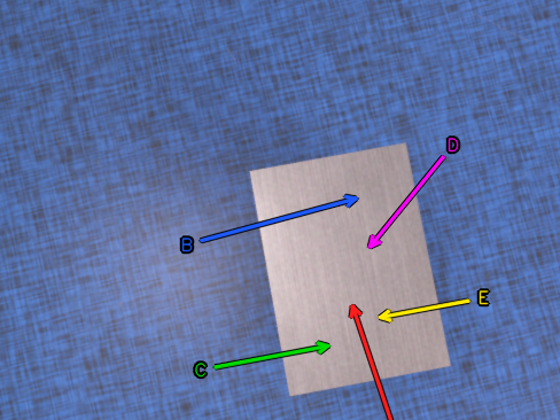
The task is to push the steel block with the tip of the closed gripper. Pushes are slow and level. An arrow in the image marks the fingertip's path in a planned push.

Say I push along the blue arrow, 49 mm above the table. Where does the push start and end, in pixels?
From (201, 240) to (355, 198)

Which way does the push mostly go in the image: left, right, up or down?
right

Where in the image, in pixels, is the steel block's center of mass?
(345, 274)

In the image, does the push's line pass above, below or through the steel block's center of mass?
Above it

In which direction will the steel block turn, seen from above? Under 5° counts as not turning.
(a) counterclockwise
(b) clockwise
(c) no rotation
b
